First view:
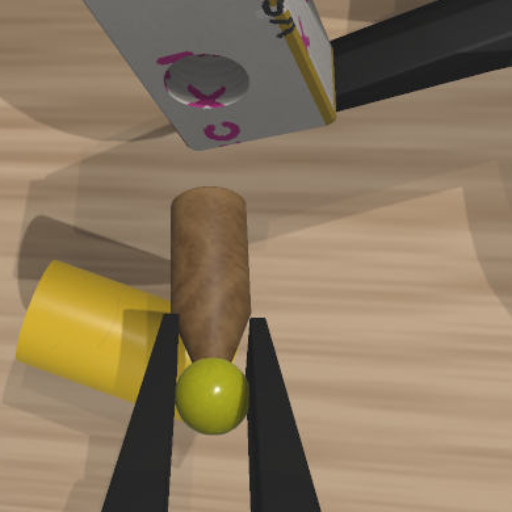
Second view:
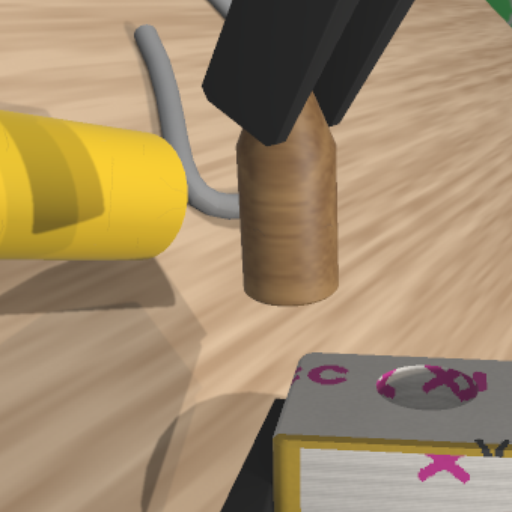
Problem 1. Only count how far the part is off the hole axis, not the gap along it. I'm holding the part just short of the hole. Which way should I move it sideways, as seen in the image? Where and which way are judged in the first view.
Left.
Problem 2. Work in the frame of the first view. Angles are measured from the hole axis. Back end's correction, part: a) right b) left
b
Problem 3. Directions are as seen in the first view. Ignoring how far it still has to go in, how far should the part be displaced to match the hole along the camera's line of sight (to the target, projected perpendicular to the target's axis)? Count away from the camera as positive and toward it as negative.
-21.5 mm
